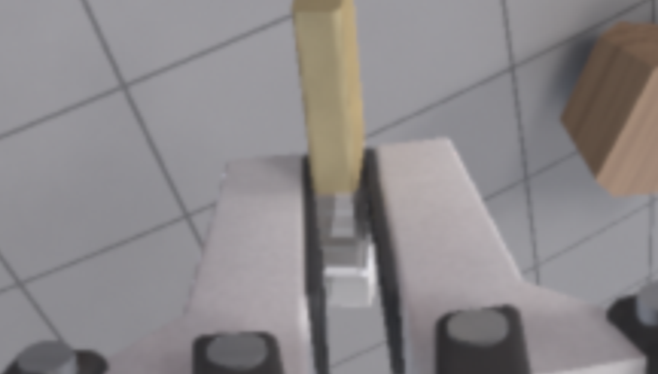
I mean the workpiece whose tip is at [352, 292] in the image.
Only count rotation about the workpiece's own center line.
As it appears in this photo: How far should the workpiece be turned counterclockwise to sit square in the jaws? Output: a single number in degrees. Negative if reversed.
10
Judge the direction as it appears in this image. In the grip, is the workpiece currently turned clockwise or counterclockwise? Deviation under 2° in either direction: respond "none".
clockwise
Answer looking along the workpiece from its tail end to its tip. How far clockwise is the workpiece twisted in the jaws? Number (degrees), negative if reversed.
10
